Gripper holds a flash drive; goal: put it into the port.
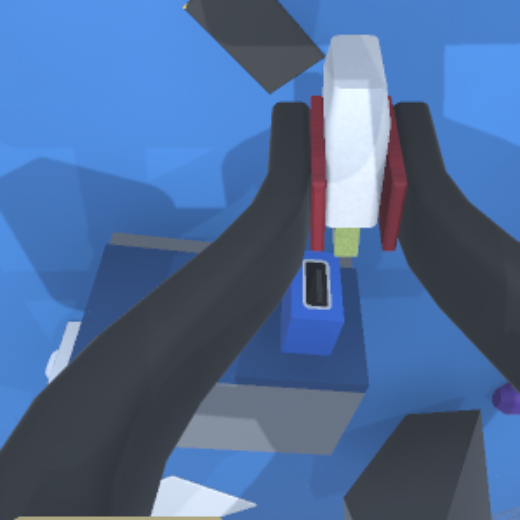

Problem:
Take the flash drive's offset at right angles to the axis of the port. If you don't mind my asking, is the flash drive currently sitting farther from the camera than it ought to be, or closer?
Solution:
closer

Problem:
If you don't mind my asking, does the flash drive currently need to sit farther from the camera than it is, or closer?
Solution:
farther

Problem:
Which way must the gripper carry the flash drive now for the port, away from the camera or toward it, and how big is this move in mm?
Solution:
Away from the camera, 6.8 mm.

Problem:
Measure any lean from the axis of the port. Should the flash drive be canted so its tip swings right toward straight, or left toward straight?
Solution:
Left

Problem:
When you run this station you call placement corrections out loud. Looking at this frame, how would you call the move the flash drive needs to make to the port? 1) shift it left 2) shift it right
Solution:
1

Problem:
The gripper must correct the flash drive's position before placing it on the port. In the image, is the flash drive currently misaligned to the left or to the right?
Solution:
To the right

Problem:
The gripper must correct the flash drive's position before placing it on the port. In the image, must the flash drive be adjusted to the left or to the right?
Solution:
To the left

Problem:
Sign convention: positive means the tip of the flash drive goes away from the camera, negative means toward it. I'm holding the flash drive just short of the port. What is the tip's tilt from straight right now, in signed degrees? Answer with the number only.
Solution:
4
